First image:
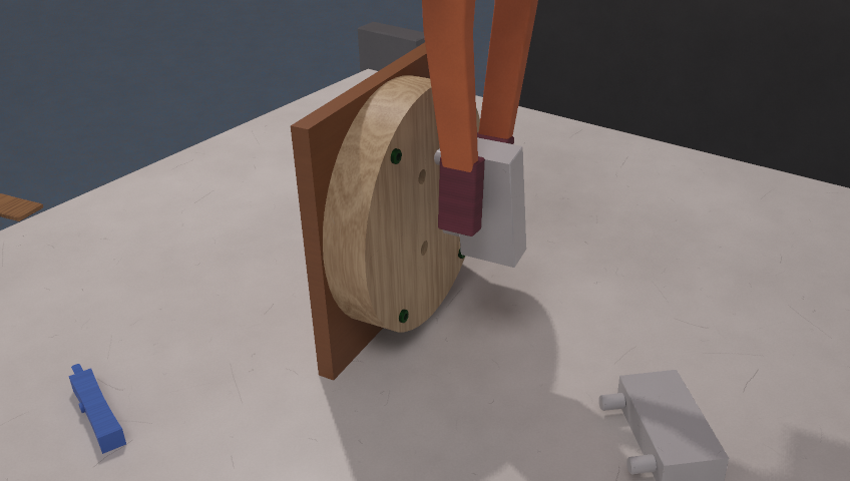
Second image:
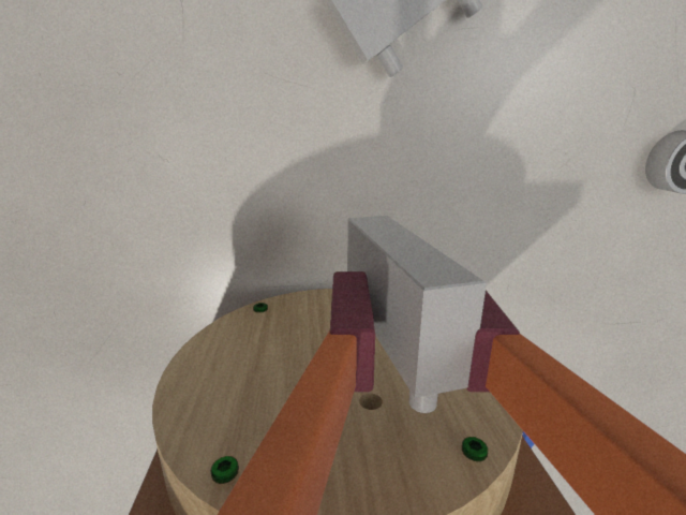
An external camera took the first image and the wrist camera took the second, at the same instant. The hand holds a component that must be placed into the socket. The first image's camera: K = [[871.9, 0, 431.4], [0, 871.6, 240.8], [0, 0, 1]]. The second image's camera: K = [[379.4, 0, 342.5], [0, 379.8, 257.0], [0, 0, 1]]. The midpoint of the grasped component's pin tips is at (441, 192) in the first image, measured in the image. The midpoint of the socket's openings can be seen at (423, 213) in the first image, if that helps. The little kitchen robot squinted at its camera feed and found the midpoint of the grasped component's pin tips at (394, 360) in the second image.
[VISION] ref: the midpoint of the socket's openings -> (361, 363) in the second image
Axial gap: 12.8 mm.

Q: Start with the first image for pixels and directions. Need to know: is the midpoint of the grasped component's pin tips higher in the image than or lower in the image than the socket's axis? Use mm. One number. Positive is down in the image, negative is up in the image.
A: -11

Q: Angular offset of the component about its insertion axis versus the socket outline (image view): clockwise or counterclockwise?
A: counterclockwise

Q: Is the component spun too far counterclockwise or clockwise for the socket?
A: Counterclockwise

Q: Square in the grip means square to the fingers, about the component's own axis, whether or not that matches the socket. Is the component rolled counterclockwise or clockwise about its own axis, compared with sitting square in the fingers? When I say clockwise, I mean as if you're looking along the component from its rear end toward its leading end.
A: counterclockwise

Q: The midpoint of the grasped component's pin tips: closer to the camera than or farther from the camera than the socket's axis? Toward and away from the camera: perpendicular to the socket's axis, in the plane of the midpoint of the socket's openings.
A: closer

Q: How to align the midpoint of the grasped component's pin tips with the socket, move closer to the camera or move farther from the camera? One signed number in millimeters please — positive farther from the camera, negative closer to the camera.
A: 15
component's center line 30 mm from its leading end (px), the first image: (505, 206)
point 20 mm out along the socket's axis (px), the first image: (463, 222)
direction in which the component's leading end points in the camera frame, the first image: [-0.89, -0.22, 0.41]
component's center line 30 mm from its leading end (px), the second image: (399, 264)
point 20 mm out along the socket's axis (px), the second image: (363, 311)
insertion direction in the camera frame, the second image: [0.00, 0.93, 0.36]
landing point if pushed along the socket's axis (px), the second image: (392, 396)
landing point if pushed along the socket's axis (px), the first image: (415, 186)
